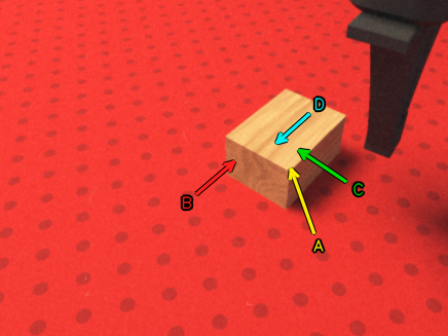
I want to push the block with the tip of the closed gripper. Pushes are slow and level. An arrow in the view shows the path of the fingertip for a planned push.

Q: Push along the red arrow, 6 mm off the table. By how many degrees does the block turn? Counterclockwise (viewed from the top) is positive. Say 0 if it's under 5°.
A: -20
